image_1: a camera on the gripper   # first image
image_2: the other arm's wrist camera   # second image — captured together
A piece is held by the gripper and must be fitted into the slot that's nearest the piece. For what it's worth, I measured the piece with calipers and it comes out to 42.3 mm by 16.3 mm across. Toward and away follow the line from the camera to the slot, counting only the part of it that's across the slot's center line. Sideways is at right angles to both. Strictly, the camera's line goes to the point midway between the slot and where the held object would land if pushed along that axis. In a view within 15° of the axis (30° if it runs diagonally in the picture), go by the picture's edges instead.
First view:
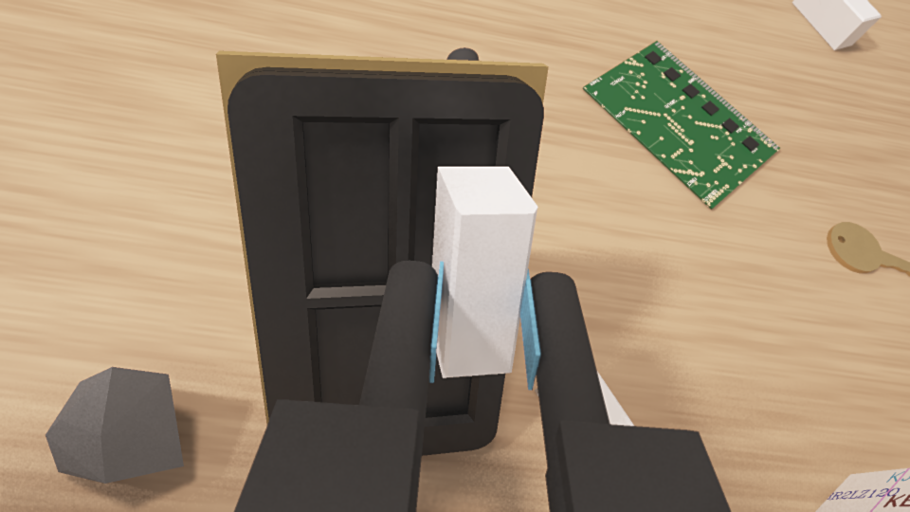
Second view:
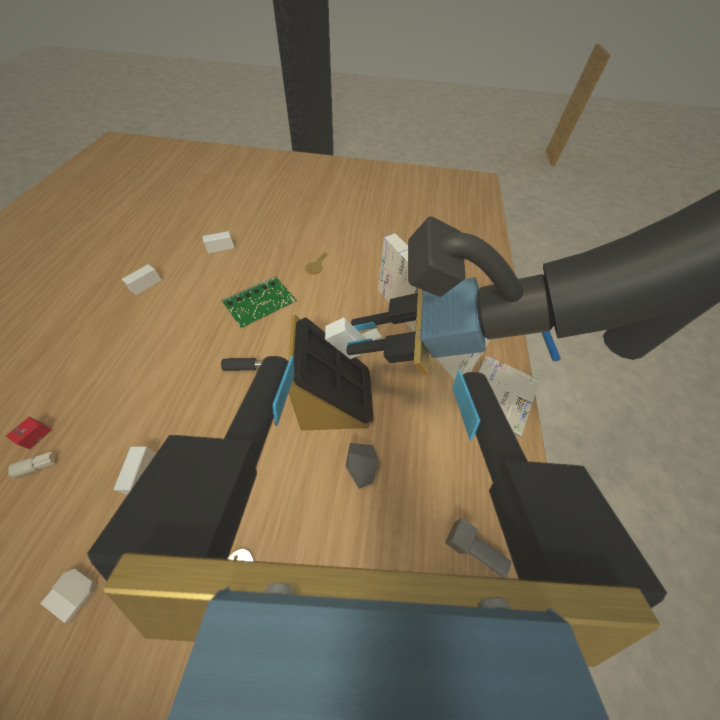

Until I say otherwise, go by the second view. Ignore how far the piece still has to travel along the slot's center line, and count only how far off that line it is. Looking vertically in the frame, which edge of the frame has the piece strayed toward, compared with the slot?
The bottom edge

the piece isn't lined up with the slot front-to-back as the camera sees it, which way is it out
back, away from the camera

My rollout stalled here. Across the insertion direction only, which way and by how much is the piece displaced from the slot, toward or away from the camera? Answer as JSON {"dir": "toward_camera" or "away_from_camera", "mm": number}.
{"dir": "away_from_camera", "mm": 1}

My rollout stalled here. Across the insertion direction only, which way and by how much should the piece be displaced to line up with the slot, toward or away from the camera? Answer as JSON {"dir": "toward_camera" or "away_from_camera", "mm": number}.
{"dir": "toward_camera", "mm": 1}
